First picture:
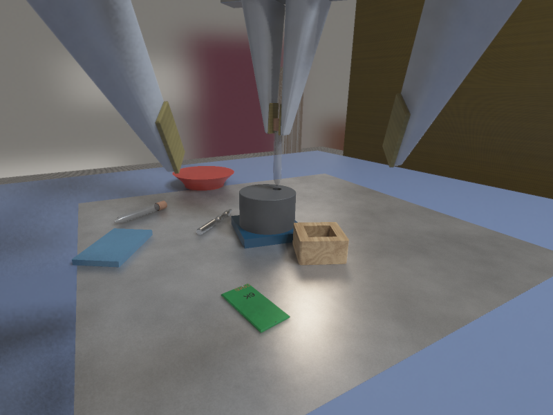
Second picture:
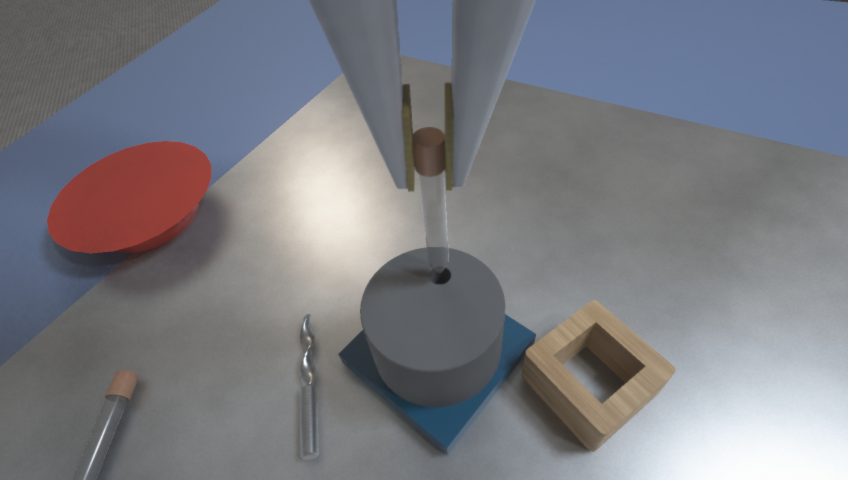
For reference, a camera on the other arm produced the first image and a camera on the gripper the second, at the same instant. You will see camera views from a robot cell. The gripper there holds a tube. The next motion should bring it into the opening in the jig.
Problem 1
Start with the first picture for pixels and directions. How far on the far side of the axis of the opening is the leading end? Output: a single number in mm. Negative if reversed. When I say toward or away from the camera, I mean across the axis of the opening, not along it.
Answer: 0

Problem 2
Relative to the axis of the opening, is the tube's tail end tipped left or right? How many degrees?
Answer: 0 degrees

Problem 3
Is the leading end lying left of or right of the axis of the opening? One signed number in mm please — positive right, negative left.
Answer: 0
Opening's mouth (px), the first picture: [277, 189]
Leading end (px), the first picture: [277, 186]
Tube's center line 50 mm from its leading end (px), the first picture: [278, 135]
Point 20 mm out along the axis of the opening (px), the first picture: [277, 169]
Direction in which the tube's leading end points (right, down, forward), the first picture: [-0.02, 0.95, 0.32]
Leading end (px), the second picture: [439, 271]
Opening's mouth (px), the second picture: [440, 275]
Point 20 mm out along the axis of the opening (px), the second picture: [437, 243]
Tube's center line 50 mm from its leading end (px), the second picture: [431, 177]
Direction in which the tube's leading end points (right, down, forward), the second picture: [0.08, 0.64, 0.77]
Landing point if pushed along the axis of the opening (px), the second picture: [440, 275]
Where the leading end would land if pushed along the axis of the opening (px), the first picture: [277, 189]
